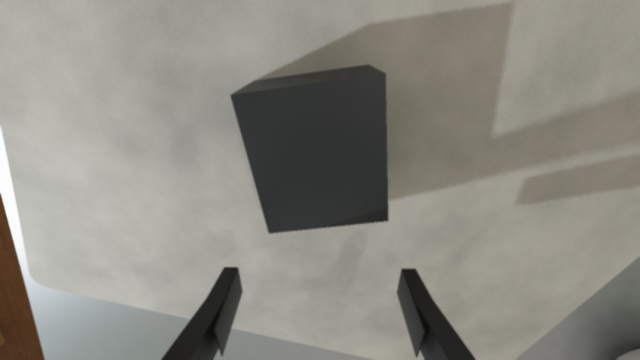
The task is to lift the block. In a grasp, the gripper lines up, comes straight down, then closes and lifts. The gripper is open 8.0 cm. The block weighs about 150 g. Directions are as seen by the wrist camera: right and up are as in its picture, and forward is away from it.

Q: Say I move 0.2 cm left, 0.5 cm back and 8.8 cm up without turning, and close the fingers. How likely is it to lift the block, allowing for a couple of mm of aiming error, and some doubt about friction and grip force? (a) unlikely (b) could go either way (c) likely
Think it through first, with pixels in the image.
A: Open fingertips: [234, 103] and [398, 104]
Their height above the table: 1.6 cm
Way in: clear.
The fingers overlap it by 2.6 cm from their tips.
Width at the pads: 6.2 cm
Once gripped, the pads press on it about 5° from head-on.
Weight: about 150 g
Center of mass: [318, 148], 2.2 cm horizontally from the middle of where it's gripped
The pads can hold that.
Answer: c

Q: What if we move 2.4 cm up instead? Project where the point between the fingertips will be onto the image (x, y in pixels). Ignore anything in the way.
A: [319, 232]

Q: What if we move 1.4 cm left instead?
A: [291, 280]

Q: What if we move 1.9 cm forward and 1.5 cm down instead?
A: [319, 294]
